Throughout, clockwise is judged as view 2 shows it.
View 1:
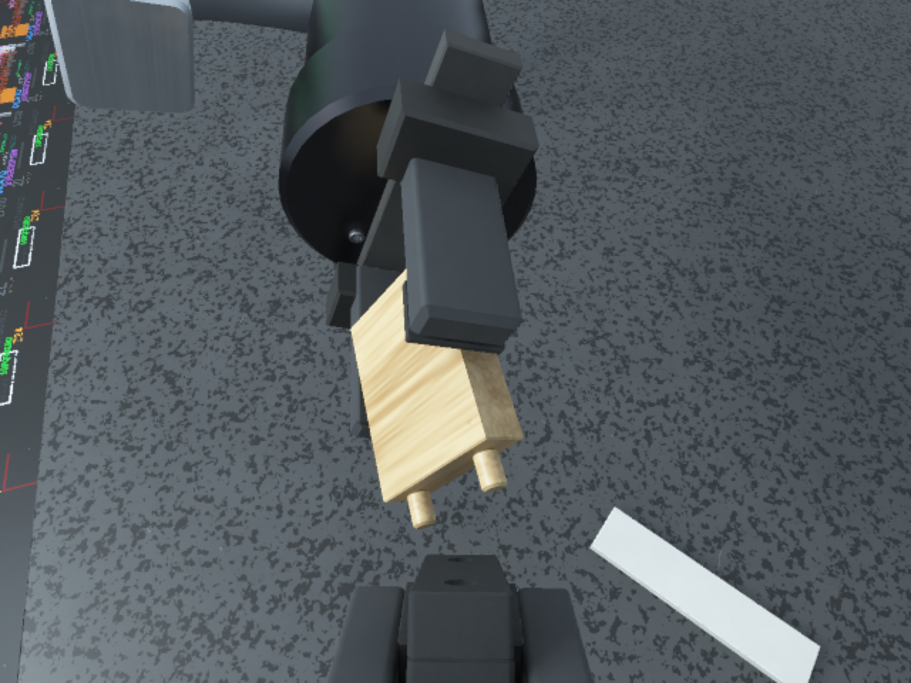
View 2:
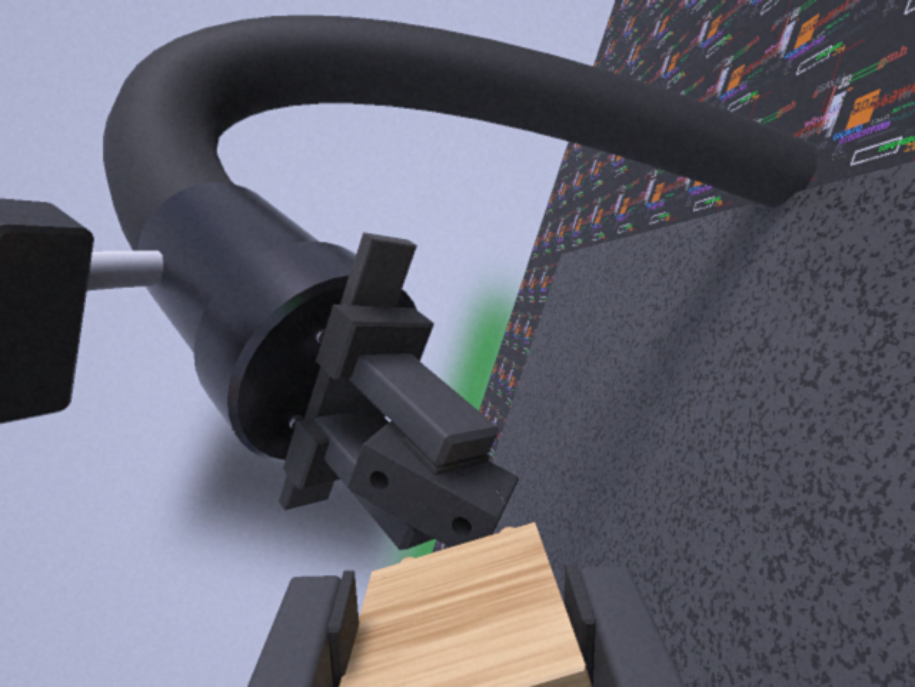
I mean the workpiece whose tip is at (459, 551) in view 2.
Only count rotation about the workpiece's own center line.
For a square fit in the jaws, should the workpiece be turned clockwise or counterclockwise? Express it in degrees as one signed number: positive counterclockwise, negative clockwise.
-16

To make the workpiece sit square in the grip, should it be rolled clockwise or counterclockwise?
Clockwise
